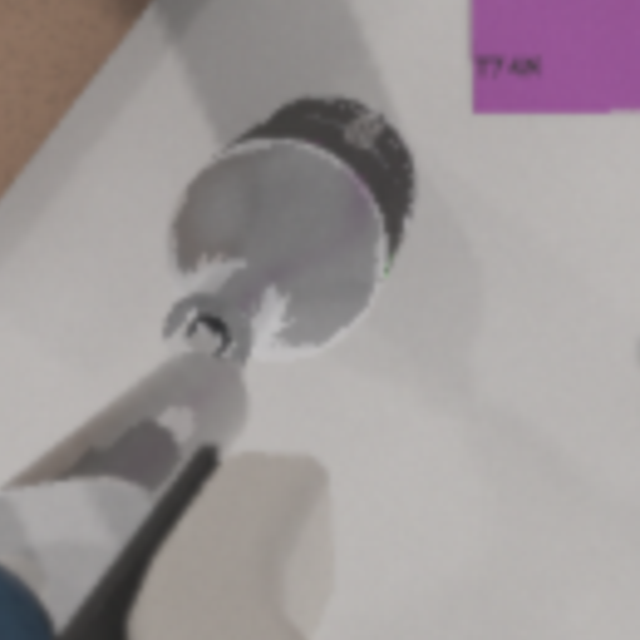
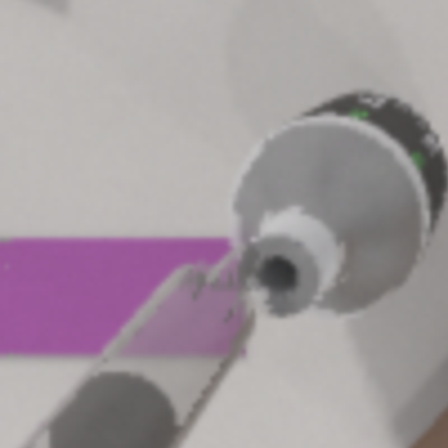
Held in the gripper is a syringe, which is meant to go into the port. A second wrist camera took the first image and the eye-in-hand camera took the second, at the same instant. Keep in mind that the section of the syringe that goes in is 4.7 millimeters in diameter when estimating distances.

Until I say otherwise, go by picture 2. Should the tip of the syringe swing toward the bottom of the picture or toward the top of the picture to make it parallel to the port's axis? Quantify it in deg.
down, 7°
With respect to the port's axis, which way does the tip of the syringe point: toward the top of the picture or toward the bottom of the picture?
up
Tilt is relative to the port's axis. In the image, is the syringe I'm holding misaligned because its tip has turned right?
Yes
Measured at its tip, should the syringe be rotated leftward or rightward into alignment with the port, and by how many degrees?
Leftward, 2°
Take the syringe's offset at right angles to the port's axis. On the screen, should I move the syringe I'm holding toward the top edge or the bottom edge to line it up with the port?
bottom
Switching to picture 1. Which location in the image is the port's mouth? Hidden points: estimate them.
[207, 337]
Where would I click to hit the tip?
[227, 373]
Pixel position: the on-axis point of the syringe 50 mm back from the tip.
[130, 471]
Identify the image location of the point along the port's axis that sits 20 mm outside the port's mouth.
[168, 386]
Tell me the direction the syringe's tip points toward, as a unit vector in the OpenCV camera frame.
[-0.08, -0.23, 0.97]
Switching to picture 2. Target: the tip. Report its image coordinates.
[246, 259]
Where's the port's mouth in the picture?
[278, 276]
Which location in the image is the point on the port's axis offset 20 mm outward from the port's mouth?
[248, 310]
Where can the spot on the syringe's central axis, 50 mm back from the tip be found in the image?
[125, 420]
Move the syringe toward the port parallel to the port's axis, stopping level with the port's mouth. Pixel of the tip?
[253, 252]
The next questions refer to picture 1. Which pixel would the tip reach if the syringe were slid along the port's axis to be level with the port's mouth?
[235, 362]
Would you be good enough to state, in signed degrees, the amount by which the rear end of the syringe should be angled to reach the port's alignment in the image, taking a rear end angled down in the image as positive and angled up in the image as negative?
+7°
